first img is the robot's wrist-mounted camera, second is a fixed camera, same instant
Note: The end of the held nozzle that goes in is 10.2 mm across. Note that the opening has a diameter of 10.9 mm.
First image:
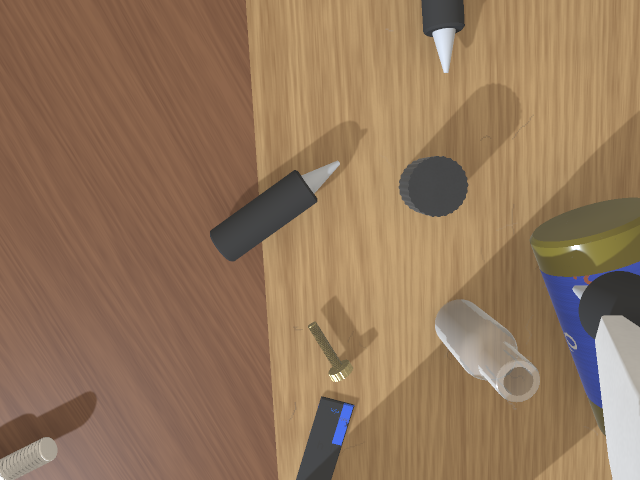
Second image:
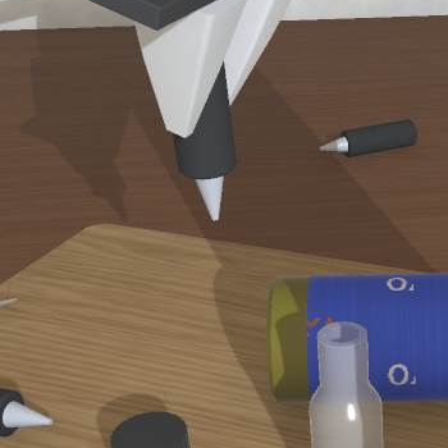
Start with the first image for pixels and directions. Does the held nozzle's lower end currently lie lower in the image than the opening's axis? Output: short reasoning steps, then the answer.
Tip at (576, 288), opening at (518, 381)
Gap along the axis ≈ 34.4 mm
Pushed straight in, it lands at (520, 265)
Its miss has a component of 116.4 px toward the top of the picture
Scale that way ≈ 2.73 px/mm
Offset = 116.4 / 2.73 = 42.6 mm
Final answer: No

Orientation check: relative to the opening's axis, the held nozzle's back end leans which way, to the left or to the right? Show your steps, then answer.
Tip at (576, 288)
20 mm back along its center line: (620, 309)
If it were straight, that would be at (624, 309)
The difference has a component of 4.4 px to the left
At about 4.17 px/mm, that's 4.4 / 4.17 = 1.1 mm
Its back end leans asin(1.1 / 20) = 3° that way, so its tip points to the right
Final answer: Left
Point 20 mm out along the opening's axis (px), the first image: (546, 408)
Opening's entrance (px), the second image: (342, 333)
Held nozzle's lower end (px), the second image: (215, 219)
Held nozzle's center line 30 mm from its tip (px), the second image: (202, 131)
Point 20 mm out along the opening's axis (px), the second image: (339, 279)
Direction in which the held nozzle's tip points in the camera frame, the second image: [0.02, 0.86, 0.51]
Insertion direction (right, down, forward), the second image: [0.01, 0.89, 0.46]
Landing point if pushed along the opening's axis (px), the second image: (225, 312)
